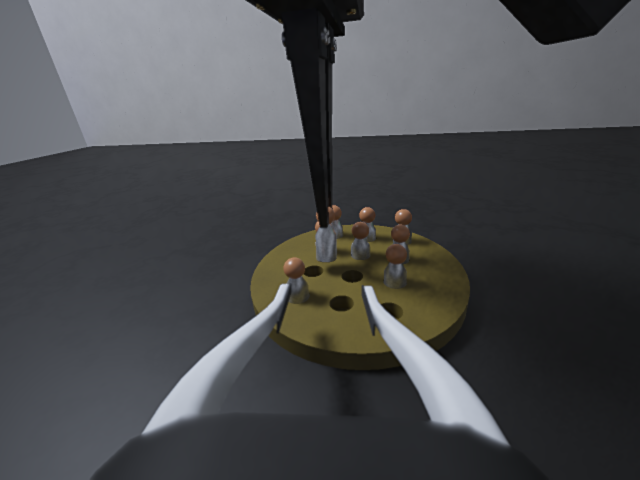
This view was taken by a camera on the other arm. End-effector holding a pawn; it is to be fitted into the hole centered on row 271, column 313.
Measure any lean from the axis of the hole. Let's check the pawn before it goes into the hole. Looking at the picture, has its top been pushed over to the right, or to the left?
Right
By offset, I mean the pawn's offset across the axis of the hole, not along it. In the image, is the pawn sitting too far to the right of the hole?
Yes
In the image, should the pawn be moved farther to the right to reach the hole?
No
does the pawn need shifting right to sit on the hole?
no
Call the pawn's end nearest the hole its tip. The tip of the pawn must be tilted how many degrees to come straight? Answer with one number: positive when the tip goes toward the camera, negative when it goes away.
-14°
